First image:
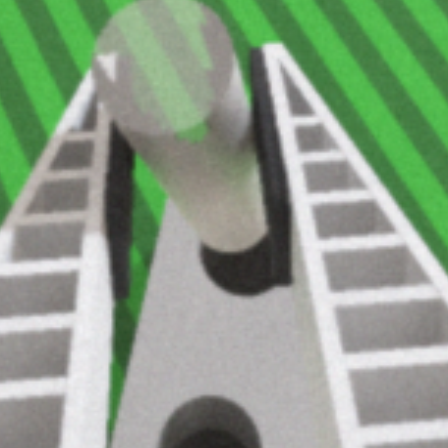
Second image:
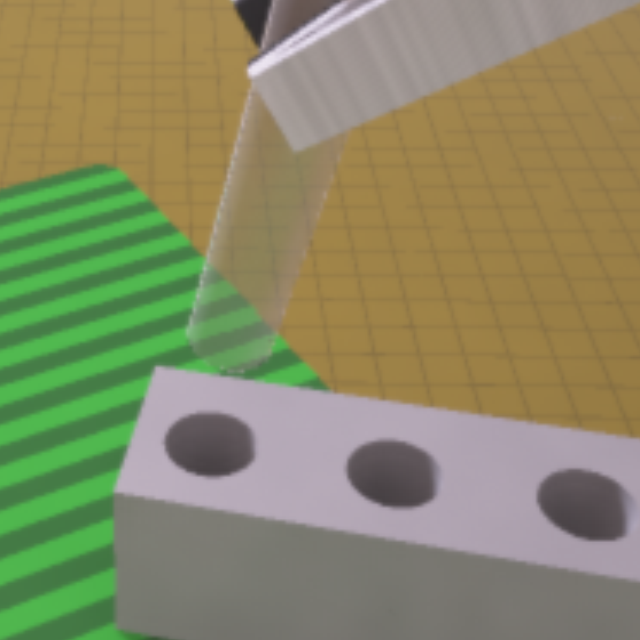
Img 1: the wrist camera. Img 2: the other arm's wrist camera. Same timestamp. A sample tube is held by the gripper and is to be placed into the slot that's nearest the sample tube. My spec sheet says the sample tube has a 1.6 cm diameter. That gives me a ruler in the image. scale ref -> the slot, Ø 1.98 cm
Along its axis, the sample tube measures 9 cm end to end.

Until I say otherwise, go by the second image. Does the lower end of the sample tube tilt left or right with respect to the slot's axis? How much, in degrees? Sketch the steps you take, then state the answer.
Lower end at (228, 343)
50 mm back along its center line: (304, 96)
If it were straight, that would be at (254, 76)
The difference has a component of 50.8 px right
At about 6.79 px/mm, that's 50.8 / 6.79 = 7.5 mm
Its tail end leans asin(7.5 / 50) = 9° that way, so its lower end points left
Answer: Left, 9 degrees
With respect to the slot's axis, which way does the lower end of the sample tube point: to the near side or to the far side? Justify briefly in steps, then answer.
If it were straight, the sample tube would be seen about 52° from end-on
It's seen about 48° from end-on
Its tail end leans 52 - 48 = 4° to the near side, so its lower end points to the far side
Answer: Far side
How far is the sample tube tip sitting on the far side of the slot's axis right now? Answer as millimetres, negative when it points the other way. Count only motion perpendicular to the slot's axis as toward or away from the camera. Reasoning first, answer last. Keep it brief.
The second image: lower end at (228, 343), slot at (211, 443)
The first image: lower end at (231, 207), slot at (246, 246)
Let g be the gap along the axis, d the offset away from the second image's camera, and s the offset to the right in the second image
s ≈ 1.5 mm
In the second image it looks 18.9 mm out along the axis: 0.72 g + 0.69 d = 18.9
In the first image it looks -3.3 mm across the axis (right is positive): 1.0 d - 0.01 s = -3.3
Solving: g = 29.4 mm, d = -3.3 mm
Answer: -3.3
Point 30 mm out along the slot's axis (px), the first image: (249, 198)
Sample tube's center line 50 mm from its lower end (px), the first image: (201, 145)
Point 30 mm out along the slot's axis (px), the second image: (221, 328)
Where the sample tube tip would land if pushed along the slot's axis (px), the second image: (217, 455)
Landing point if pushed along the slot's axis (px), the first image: (230, 253)
